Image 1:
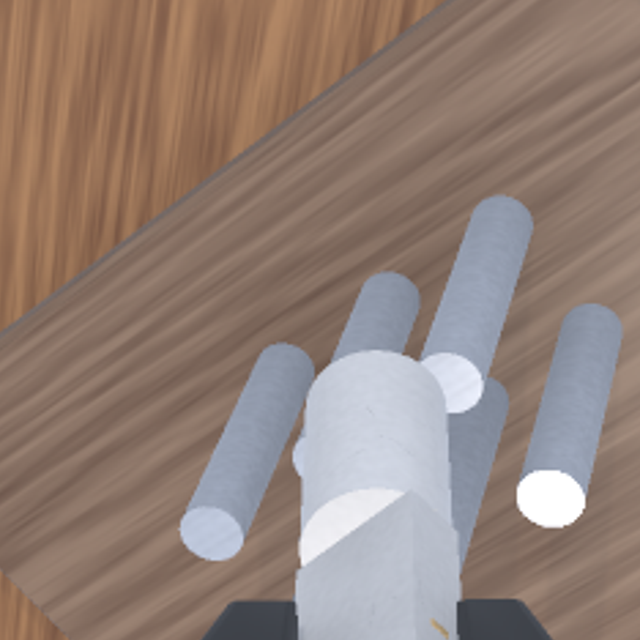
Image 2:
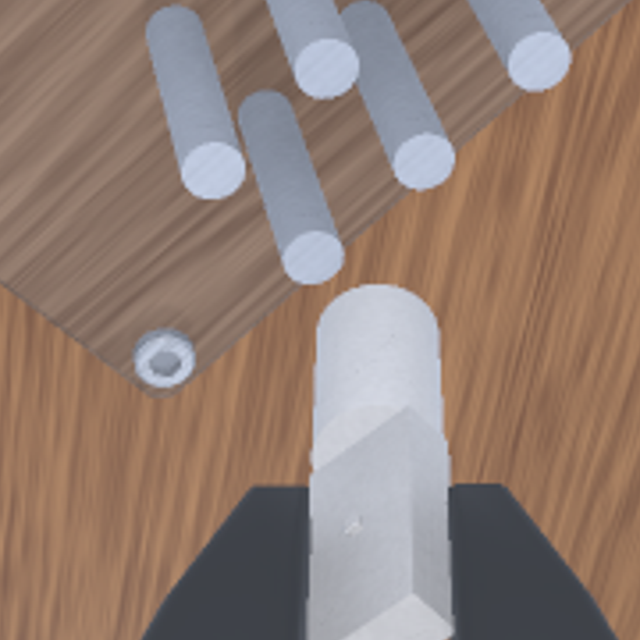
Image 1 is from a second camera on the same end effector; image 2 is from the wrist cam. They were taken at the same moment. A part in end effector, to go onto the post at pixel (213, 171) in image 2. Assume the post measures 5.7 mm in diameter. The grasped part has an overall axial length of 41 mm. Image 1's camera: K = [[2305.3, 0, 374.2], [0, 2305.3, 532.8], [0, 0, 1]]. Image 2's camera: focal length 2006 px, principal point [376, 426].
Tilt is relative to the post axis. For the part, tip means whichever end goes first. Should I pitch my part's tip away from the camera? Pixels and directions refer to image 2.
No.
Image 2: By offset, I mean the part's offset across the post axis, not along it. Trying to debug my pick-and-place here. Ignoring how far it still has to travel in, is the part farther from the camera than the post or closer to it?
Farther
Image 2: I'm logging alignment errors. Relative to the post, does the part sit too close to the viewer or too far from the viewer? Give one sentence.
It sits too far from the viewer.
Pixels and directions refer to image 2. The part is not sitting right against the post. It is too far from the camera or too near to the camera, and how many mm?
Too far from the camera, by 16 mm.
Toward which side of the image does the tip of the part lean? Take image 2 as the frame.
Right
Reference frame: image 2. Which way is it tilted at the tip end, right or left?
right
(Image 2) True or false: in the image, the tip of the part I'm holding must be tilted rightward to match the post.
False
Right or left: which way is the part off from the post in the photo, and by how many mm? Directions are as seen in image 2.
Right, 9 mm
